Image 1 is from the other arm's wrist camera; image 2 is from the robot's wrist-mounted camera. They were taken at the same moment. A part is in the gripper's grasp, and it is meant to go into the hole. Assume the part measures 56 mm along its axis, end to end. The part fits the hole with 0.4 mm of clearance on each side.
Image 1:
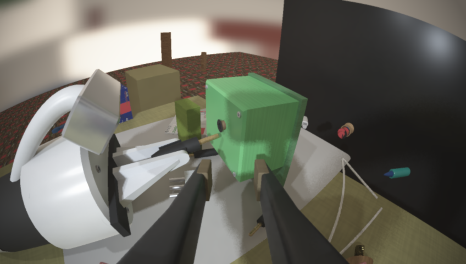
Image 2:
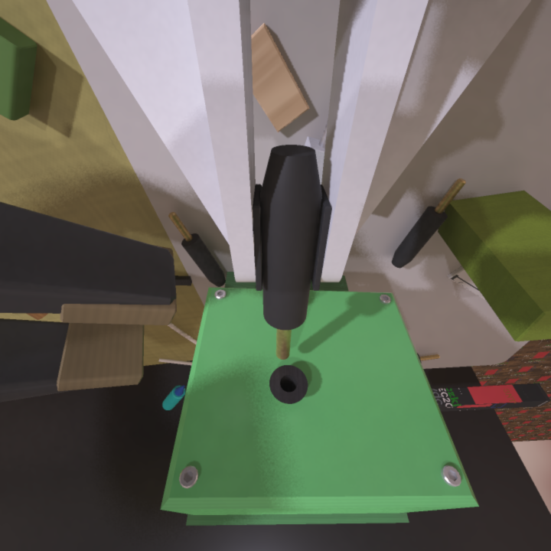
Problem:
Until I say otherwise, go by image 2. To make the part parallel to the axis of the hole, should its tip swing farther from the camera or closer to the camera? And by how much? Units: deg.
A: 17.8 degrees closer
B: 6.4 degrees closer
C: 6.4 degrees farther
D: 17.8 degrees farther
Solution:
C
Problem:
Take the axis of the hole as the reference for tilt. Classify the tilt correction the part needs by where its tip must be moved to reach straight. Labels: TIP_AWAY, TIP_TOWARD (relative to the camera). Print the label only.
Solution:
TIP_AWAY
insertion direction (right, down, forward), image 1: [0.89, -0.20, 0.41]
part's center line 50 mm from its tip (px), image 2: (291, 186)
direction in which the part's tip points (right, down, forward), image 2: [-0.01, 0.77, 0.64]
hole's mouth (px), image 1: (219, 125)
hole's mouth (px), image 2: (288, 383)
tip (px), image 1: (218, 135)
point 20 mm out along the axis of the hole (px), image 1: (195, 130)
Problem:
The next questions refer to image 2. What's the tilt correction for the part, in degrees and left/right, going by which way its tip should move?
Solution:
4.0° left
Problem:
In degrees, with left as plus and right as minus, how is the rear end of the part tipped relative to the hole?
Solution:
+4.0°
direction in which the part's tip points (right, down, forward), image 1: [0.87, -0.33, 0.38]
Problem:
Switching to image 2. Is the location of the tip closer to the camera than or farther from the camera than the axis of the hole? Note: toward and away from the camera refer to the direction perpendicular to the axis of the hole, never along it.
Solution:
farther
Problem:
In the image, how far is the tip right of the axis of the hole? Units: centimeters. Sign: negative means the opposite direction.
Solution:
-0.32
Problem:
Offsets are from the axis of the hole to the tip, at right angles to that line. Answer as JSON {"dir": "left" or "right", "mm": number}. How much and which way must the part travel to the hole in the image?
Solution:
{"dir": "right", "mm": 3.2}
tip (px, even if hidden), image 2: (282, 354)
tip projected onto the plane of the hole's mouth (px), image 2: (282, 357)
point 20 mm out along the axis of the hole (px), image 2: (296, 348)
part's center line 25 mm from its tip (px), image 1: (189, 146)
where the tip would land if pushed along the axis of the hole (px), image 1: (220, 134)
